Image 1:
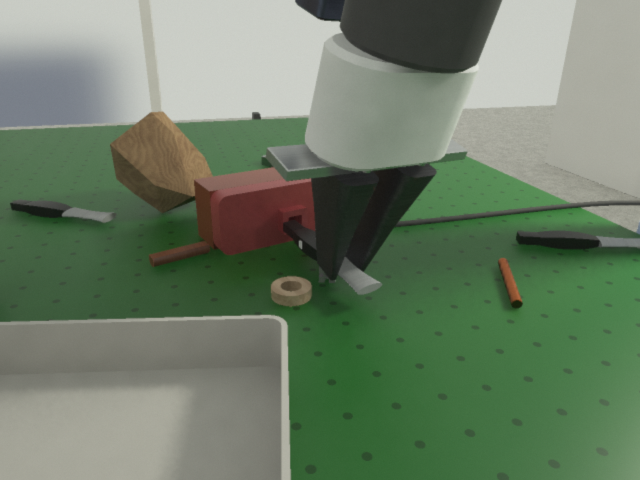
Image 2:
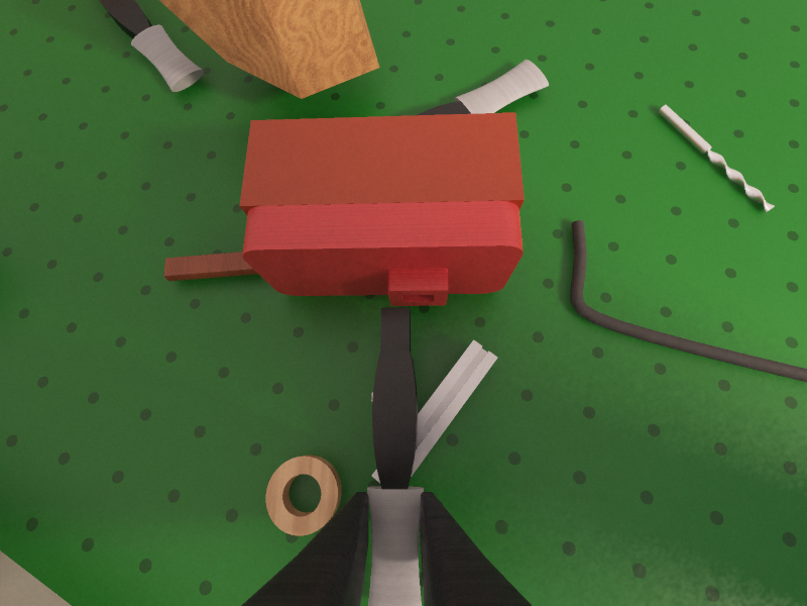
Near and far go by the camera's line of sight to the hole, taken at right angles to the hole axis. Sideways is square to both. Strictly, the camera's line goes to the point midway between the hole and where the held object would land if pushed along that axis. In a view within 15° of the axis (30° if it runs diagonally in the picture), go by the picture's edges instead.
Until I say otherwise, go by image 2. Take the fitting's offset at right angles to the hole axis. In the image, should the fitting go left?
No
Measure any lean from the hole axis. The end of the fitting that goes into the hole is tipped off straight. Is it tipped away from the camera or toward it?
toward
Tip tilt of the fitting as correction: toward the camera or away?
As correction, the tip should be tilted 3° away from the camera.
